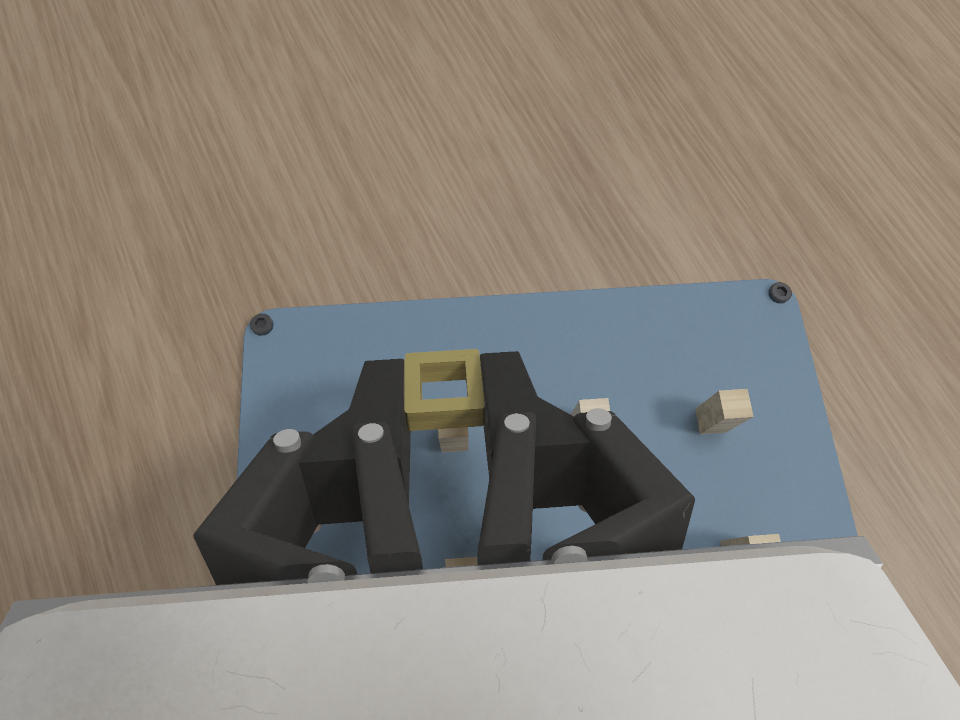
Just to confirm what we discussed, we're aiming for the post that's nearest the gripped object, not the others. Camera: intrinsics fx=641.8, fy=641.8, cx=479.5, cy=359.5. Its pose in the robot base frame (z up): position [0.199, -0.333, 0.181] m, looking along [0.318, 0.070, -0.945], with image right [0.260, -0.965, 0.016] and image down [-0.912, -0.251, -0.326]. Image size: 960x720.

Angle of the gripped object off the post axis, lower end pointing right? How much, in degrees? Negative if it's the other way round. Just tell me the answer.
1
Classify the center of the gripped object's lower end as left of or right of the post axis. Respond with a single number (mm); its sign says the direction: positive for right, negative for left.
-1.2
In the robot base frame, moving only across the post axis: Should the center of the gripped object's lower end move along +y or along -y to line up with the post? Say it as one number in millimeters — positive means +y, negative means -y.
-1.1
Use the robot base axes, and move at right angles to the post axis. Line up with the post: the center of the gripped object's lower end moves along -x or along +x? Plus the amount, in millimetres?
+x, 0.4 mm
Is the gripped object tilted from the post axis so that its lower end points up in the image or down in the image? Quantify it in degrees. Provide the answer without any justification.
Down, 22 degrees
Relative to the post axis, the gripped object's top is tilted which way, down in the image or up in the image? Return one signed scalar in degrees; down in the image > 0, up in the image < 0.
-22
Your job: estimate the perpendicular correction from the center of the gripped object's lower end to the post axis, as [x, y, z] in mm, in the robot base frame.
[0.4, -1.1, 0.0]
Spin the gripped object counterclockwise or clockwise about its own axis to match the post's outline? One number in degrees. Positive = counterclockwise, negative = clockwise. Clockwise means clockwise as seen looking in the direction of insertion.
0
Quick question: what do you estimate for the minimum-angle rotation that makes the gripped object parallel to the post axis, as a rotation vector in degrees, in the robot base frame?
[7, -21, 0]
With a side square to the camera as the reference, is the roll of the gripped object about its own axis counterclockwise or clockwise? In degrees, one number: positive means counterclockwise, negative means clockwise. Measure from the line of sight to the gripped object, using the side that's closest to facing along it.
-1
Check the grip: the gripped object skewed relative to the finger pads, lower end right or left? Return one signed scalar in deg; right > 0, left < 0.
0
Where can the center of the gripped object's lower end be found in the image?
(444,398)
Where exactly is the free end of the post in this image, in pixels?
(452,422)
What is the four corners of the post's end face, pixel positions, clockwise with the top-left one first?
(437,409), (466,407), (468,436), (438,438)
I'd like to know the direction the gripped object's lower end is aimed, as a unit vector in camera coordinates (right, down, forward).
[0.01, 0.65, 0.76]
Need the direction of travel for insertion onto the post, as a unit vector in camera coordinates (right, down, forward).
[-0.02, 0.33, 0.95]
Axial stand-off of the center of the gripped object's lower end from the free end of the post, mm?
Can't tell exactly from nearly end-on: probably 15 to 33 mm. A look from the side would settle it.
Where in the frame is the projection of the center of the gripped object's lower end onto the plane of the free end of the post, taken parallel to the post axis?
(448,423)
